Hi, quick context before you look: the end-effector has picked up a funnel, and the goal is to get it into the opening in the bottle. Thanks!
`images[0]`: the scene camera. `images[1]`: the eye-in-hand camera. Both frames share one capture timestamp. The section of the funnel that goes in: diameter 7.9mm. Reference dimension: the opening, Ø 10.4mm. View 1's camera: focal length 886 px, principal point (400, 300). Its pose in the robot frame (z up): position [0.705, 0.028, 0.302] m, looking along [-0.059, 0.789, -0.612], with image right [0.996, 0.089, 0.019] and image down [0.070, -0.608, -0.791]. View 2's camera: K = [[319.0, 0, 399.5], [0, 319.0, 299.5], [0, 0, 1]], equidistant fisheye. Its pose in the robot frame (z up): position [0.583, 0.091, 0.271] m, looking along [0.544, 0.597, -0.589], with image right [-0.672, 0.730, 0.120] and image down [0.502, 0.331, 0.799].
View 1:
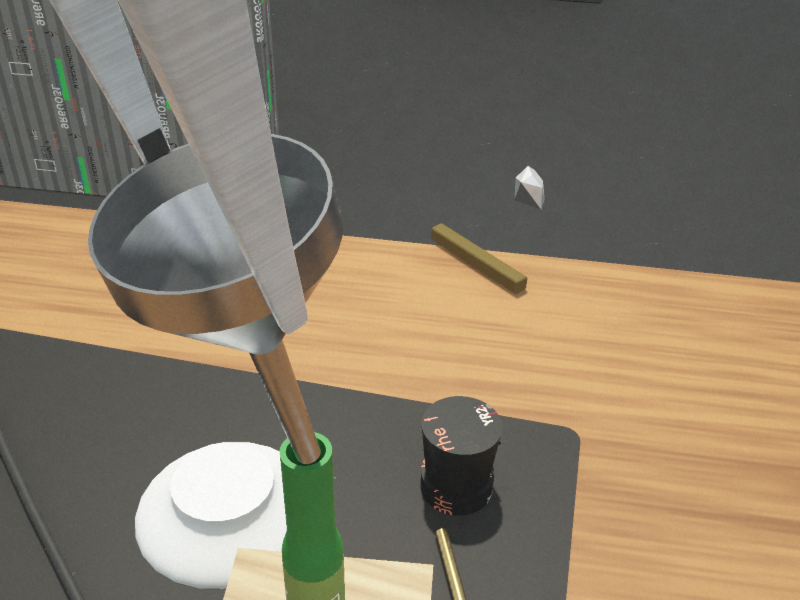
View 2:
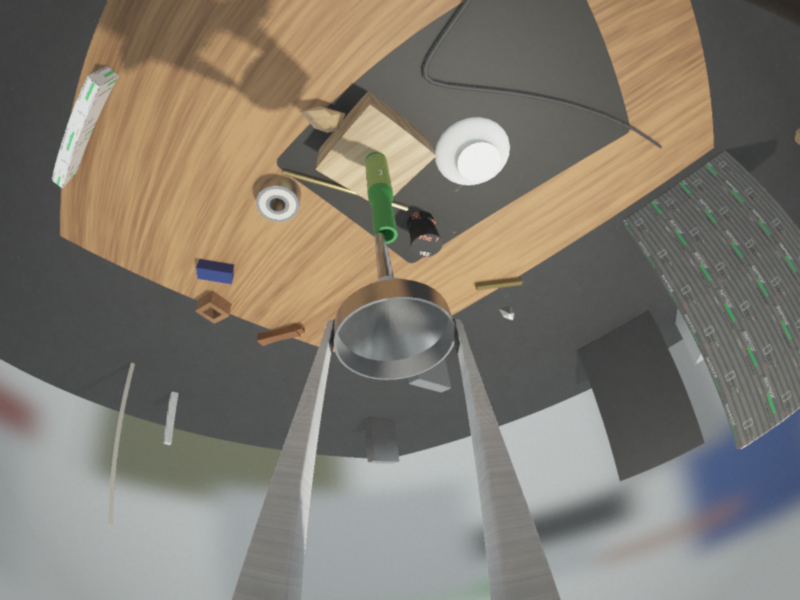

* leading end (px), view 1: (308, 453)
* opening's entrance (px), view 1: (305, 450)
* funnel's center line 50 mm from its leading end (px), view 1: (254, 318)
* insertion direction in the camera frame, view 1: [-0.02, 0.79, 0.61]
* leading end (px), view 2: (379, 237)
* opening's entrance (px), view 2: (385, 235)
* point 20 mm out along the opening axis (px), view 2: (389, 259)
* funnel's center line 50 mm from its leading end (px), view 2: (388, 292)
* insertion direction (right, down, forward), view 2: [-0.12, -0.80, 0.59]
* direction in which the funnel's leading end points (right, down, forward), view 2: [-0.12, -0.65, 0.75]
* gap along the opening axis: 3 mm
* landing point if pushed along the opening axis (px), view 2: (379, 234)
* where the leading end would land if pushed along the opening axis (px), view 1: (308, 461)
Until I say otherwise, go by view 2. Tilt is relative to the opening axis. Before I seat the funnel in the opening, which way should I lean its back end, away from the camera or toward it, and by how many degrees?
Away from the camera, by 12.4 degrees.
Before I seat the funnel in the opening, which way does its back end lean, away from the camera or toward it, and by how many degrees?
Toward the camera, by 12.4 degrees.
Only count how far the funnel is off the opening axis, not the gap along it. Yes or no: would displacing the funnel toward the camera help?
No
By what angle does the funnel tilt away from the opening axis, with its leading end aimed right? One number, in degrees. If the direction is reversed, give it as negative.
-1.1
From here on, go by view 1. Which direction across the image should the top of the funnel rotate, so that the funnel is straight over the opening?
Right
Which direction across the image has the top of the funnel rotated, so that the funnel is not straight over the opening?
Left
